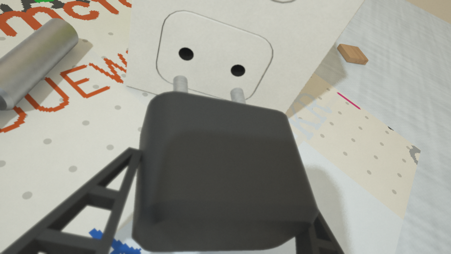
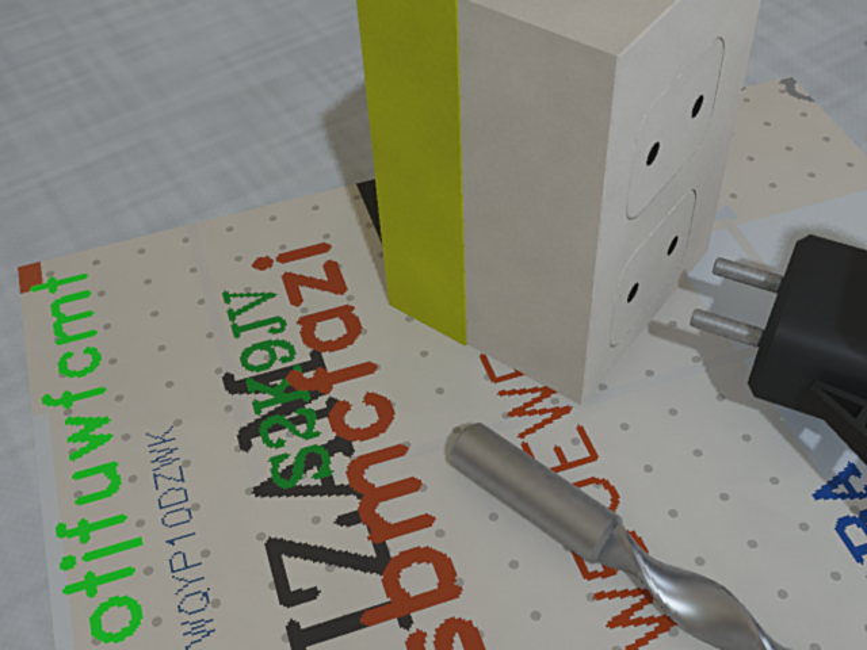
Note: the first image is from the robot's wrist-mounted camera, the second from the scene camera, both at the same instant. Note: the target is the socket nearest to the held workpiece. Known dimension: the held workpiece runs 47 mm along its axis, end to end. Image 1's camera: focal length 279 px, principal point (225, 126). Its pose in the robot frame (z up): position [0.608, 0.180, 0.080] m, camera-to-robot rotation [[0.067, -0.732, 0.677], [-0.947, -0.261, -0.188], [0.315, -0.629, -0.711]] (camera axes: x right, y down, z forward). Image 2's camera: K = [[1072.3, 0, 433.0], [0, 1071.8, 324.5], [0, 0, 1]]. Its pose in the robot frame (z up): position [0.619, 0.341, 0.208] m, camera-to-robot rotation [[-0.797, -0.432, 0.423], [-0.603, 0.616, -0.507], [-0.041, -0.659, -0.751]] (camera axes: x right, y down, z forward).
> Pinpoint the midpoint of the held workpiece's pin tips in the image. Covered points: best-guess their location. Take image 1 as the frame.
(209, 85)
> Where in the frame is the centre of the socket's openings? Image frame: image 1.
(212, 62)
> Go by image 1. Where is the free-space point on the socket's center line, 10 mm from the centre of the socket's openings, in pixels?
(209, 80)
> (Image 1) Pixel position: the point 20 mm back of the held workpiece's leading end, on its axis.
(215, 136)
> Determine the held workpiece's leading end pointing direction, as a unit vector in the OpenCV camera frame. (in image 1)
[-0.12, -0.78, 0.61]
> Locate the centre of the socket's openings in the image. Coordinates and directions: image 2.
(653, 268)
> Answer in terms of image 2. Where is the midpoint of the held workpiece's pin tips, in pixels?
(703, 290)
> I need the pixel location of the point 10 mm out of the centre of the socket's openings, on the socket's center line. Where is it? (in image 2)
(690, 286)
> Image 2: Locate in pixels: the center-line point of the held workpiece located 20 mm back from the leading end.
(789, 316)
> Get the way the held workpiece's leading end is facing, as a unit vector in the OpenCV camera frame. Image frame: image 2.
[-0.90, -0.31, 0.30]
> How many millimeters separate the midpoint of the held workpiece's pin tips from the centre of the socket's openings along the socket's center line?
13.1 mm
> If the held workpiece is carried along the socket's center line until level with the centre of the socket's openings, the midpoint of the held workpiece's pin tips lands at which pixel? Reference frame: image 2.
(653, 267)
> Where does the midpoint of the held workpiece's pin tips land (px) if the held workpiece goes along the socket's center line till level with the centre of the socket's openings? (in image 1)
(213, 62)
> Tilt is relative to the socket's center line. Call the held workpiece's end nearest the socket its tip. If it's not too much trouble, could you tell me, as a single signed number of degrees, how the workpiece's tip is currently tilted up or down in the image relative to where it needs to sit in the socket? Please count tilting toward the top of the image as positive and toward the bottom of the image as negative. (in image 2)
-8°
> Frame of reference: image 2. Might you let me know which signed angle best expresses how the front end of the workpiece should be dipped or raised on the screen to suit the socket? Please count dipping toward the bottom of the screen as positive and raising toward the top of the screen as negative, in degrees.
-8°
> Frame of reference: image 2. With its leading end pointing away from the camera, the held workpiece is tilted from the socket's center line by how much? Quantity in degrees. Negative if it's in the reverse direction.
-9
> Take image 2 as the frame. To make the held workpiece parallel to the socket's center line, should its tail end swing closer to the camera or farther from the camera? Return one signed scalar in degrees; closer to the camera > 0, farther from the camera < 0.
9
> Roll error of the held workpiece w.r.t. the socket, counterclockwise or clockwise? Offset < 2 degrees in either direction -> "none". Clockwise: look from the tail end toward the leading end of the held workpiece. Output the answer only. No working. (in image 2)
clockwise
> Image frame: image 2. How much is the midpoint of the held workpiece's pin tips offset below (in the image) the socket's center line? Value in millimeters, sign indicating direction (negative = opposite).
-0.4
